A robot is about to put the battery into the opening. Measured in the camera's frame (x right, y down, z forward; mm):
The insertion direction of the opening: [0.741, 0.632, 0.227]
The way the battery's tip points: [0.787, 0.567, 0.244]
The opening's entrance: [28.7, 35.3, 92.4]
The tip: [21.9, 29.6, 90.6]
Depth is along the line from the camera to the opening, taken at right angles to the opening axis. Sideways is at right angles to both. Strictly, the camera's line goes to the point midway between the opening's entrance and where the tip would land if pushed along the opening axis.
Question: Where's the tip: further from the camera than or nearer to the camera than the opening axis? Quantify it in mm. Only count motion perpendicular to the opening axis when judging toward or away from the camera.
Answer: 0 mm
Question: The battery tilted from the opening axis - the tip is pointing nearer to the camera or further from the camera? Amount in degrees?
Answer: further, 1 degree
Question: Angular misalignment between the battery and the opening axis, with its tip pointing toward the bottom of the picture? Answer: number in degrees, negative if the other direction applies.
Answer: -5
